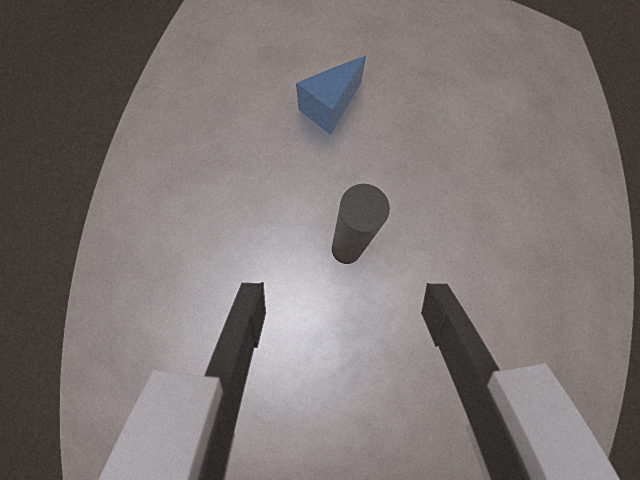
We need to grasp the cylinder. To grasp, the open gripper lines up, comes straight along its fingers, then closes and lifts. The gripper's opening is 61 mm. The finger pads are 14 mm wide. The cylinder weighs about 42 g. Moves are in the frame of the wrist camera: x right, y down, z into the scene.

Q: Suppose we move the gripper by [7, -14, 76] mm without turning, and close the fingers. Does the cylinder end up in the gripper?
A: No

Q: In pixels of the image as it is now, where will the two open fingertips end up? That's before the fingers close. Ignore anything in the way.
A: [296, 253] and [396, 254]

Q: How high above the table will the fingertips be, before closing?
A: 56 mm
